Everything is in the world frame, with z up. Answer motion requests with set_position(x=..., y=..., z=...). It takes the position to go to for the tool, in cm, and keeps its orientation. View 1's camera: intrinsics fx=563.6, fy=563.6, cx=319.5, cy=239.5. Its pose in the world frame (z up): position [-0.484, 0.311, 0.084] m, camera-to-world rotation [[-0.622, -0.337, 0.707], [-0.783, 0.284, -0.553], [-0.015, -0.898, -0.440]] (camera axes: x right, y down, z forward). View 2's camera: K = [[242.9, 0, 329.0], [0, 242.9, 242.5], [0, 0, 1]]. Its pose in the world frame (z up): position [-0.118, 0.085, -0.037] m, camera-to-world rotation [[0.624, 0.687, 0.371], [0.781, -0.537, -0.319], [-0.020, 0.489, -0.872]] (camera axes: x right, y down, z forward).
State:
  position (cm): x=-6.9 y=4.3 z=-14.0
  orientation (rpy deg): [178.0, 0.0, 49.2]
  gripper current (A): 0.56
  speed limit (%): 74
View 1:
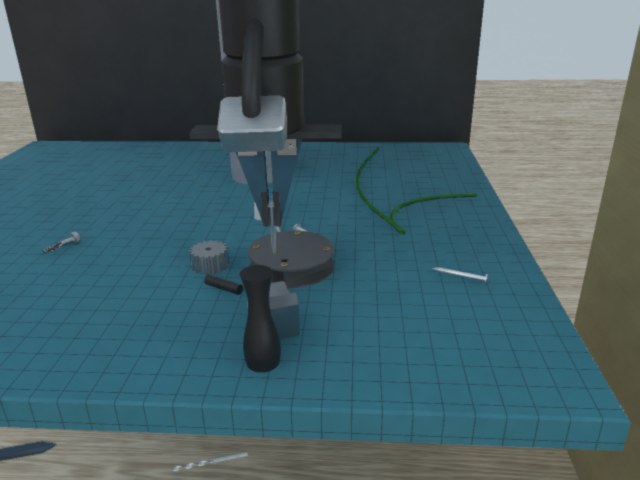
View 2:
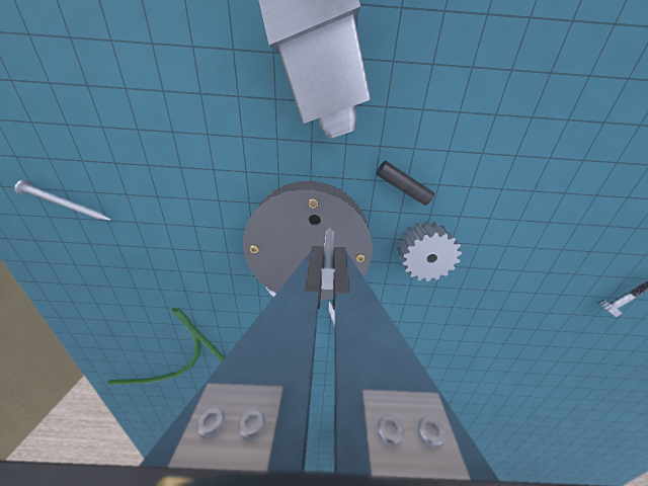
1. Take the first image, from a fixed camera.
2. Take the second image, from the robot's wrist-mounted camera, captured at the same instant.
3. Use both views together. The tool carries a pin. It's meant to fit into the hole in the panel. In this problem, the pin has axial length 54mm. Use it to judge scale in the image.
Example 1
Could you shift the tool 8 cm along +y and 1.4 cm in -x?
set_position(x=-8.3, y=12.3, z=-14.0)
